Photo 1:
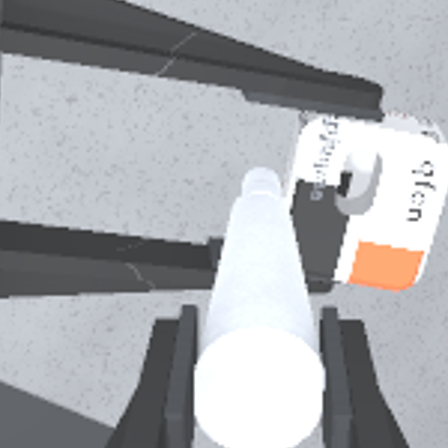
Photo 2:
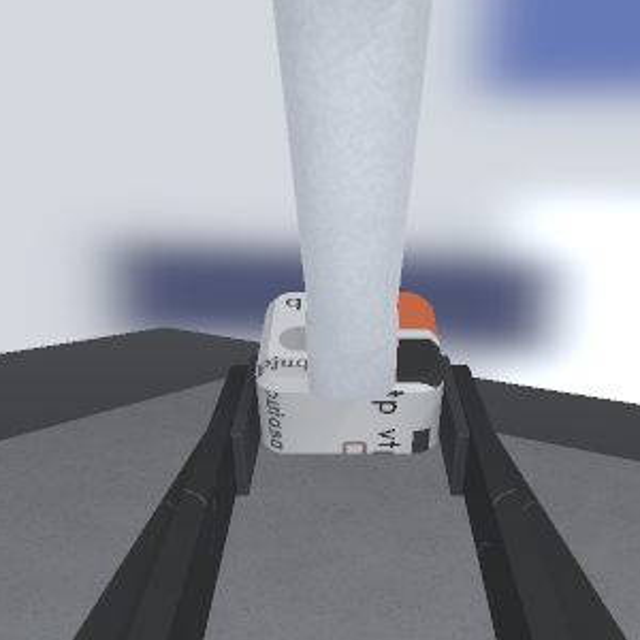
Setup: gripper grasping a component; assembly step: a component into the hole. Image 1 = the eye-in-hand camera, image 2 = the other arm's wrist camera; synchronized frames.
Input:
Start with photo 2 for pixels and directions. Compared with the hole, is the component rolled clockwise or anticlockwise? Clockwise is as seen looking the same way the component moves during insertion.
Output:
Anticlockwise
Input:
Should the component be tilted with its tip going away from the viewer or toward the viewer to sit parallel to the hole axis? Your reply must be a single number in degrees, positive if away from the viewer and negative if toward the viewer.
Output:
0.0
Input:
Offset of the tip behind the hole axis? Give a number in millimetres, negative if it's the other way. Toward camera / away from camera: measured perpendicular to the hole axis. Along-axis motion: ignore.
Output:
-18
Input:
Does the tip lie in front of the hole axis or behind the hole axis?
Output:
In front
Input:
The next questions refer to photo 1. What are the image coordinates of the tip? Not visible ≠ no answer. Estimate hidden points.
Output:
[260, 200]
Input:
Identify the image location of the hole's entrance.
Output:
[359, 182]
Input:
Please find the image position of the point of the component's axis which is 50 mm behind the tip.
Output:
[259, 323]
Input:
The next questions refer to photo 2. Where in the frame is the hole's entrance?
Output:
[318, 338]
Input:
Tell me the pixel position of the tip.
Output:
[351, 386]
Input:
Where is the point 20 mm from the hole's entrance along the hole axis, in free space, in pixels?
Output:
[314, 235]
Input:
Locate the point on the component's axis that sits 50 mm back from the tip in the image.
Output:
[352, 27]
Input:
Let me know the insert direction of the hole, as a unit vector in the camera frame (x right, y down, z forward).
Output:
[0.00, 0.78, 0.63]
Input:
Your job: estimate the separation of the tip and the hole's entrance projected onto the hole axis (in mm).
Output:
4 mm
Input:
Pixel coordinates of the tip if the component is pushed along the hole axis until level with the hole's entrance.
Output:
[351, 404]
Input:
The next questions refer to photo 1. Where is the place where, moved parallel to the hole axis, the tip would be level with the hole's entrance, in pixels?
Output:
[260, 193]
